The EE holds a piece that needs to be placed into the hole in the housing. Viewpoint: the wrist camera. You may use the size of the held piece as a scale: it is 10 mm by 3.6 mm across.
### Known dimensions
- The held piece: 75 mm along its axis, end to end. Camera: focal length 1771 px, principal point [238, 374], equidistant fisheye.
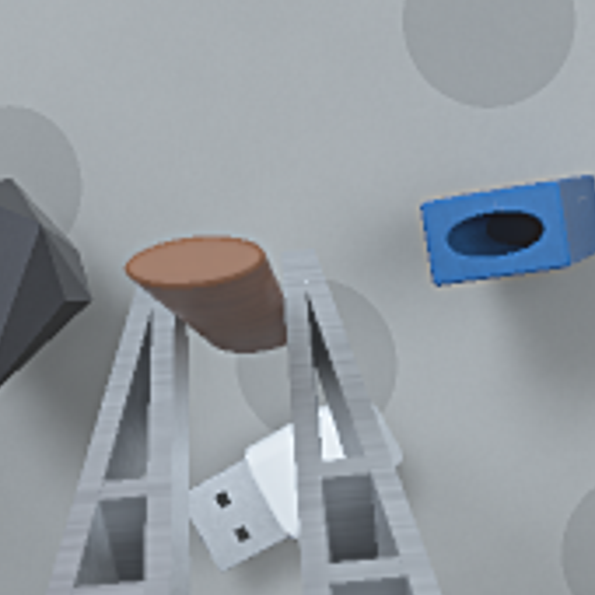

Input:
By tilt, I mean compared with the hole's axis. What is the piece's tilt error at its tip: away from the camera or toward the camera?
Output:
The tip is off by 19° away from the camera.
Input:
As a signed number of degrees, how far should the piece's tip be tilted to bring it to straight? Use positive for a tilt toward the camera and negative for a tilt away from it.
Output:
+19°
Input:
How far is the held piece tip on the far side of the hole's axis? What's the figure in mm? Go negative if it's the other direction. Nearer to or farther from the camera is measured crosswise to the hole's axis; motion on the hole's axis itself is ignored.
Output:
27.2
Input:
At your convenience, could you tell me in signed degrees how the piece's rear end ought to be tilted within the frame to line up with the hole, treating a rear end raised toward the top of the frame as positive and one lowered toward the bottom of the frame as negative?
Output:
-5°
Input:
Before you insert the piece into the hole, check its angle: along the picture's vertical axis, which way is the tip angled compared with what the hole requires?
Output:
Down
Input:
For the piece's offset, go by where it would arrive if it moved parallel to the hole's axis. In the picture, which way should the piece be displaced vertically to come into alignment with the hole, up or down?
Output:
Up
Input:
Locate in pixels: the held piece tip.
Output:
[255, 336]
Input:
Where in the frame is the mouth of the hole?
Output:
[494, 234]
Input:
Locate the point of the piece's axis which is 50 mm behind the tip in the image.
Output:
[221, 294]
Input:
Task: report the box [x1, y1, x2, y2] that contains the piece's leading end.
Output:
[211, 320, 298, 353]
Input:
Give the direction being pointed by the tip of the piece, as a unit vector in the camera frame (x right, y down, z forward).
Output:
[0.07, 0.05, 1.00]
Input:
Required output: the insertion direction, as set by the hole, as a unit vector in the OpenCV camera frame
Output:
[0.34, -0.14, 0.93]
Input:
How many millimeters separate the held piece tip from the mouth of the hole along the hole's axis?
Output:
Unclear when looking along the axis: roughly 8 to 29 mm. A look from the side would help.
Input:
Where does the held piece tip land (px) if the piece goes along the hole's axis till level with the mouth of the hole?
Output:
[285, 326]
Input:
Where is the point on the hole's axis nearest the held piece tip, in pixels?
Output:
[473, 241]
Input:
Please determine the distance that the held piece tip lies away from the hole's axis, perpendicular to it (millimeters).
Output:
27.3 mm
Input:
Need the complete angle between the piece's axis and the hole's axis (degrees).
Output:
20°
